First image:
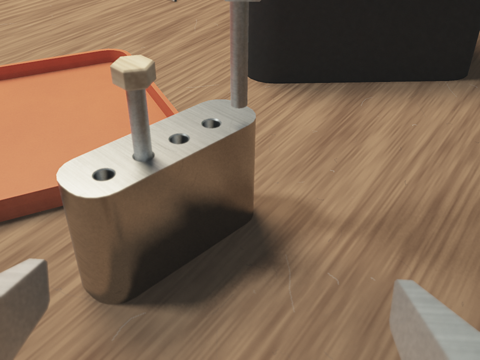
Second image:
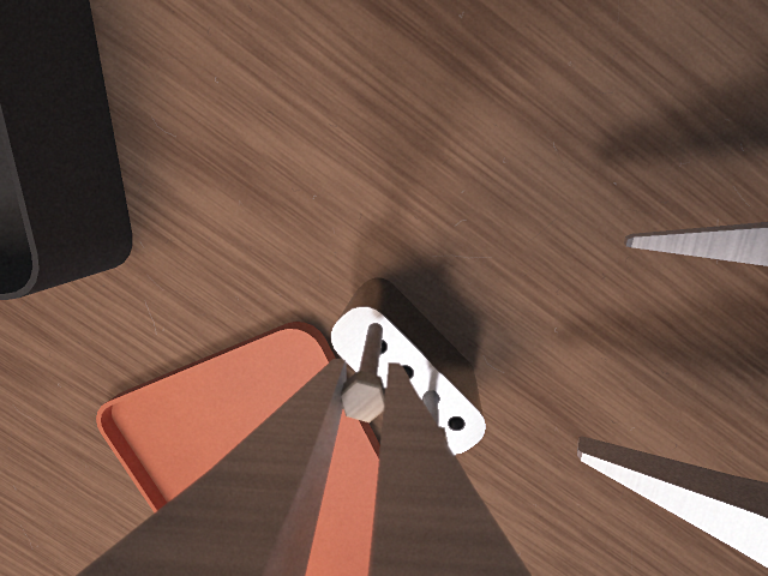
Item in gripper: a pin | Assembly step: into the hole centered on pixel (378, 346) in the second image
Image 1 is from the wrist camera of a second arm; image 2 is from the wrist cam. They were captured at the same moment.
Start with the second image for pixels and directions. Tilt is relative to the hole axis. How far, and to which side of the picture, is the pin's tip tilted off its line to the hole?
4° to the left
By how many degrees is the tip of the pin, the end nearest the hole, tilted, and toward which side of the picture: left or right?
4° to the left
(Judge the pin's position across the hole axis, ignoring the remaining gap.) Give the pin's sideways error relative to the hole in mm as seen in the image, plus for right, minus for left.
-3.1 mm
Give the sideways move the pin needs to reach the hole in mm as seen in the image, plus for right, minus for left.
+3.1 mm
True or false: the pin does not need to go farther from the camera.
False
